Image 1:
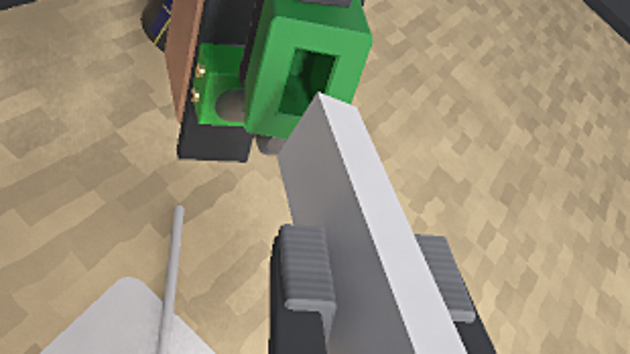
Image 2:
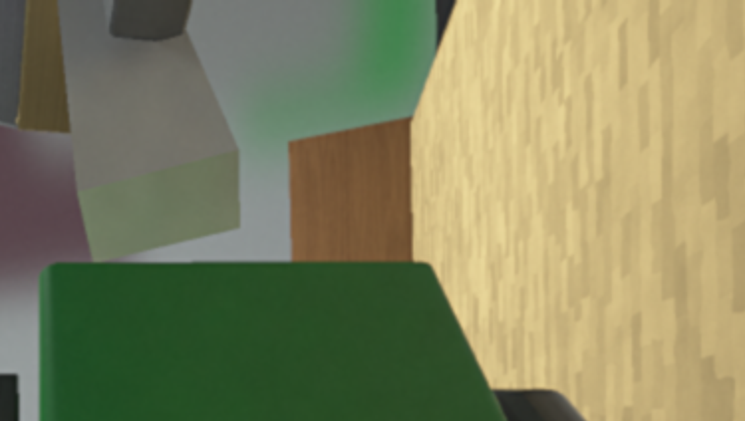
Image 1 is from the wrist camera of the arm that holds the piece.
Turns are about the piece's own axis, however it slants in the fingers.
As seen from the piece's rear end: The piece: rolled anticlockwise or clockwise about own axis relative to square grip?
Clockwise

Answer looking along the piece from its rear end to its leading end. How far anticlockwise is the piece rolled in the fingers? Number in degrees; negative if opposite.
-21

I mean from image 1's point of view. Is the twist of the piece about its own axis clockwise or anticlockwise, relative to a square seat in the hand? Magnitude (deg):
Clockwise, 21°

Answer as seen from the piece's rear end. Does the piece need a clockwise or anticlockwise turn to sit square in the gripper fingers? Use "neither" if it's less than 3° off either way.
Anticlockwise
